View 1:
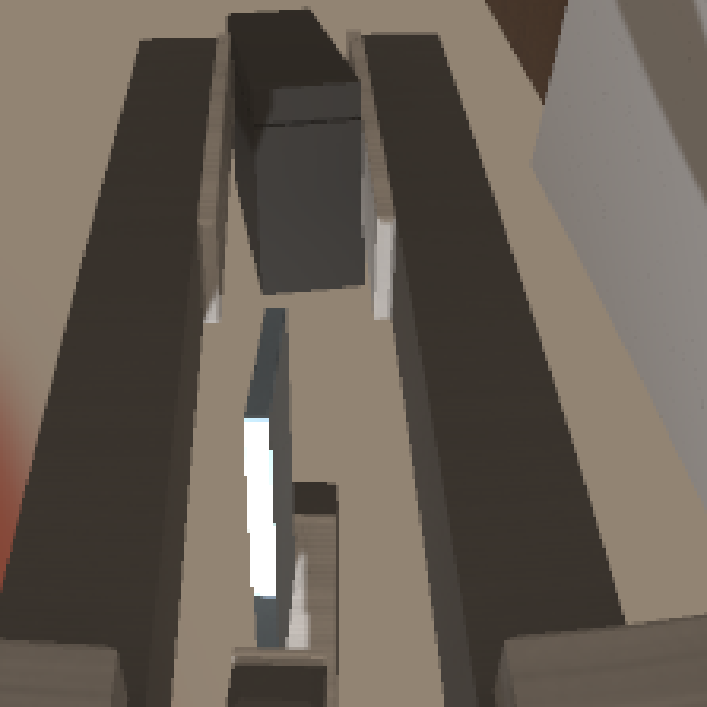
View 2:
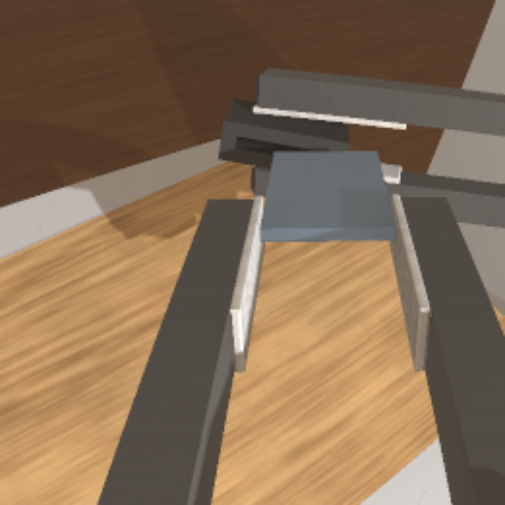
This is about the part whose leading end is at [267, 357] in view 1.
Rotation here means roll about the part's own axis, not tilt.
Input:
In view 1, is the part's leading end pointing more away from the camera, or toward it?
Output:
Toward
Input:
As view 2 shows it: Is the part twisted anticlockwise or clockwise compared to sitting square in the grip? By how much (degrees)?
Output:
0.0 degrees
